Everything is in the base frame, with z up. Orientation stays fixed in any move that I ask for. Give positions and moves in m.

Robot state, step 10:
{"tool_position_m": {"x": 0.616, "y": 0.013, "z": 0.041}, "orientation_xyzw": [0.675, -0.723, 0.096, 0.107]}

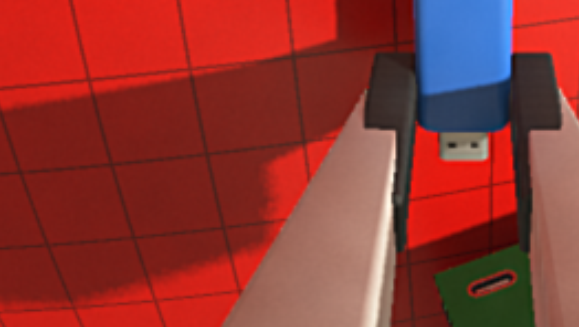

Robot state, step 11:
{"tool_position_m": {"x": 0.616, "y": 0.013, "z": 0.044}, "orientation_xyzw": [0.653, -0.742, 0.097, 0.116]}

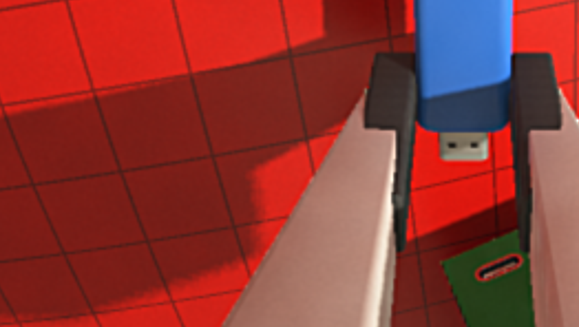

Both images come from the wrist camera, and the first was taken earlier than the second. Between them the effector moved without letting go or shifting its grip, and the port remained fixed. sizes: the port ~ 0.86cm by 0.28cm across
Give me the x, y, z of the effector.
{"x": 0.616, "y": 0.013, "z": 0.044}
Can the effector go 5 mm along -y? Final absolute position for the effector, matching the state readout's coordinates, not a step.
{"x": 0.616, "y": 0.008, "z": 0.044}
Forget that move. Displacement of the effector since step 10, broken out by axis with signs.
{"x": 0.000, "y": 0.000, "z": 0.003}
